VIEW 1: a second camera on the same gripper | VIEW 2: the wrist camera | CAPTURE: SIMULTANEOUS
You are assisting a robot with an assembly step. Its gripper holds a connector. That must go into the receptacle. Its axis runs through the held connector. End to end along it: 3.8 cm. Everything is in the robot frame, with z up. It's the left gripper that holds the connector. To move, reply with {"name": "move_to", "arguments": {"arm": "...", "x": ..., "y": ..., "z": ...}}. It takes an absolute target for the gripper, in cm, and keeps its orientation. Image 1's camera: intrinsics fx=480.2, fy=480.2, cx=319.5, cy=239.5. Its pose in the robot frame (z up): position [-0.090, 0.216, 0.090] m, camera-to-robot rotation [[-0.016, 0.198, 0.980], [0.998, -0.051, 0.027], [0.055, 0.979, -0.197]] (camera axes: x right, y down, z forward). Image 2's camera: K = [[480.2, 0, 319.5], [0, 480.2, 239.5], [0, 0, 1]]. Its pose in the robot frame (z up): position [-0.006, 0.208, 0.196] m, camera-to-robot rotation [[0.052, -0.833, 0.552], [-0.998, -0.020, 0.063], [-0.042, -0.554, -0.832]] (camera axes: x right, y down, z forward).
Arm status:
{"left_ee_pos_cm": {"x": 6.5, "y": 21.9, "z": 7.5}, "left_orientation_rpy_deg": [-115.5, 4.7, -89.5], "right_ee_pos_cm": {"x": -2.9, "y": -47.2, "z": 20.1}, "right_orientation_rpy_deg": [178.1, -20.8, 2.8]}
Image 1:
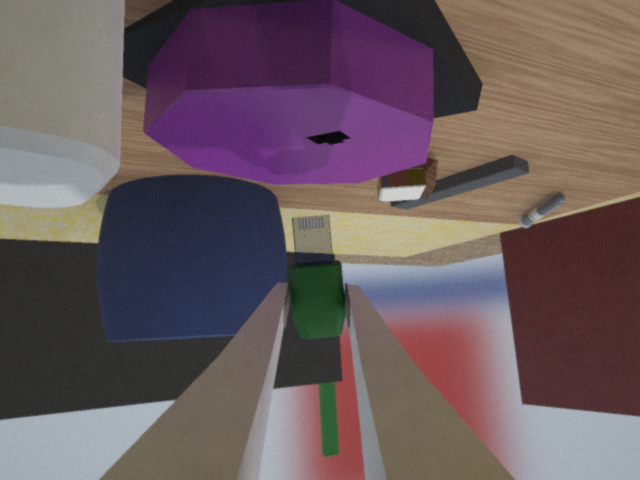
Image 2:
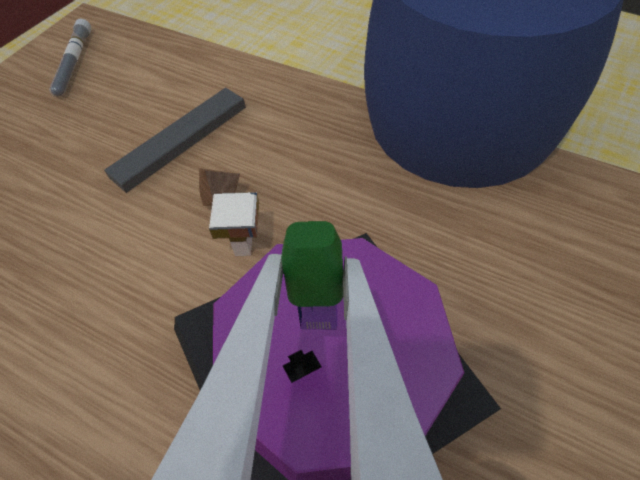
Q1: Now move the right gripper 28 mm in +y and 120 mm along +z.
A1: {"name": "move_to", "arguments": {"arm": "right", "x": -2.9, "y": -44.4, "z": 32.1}}
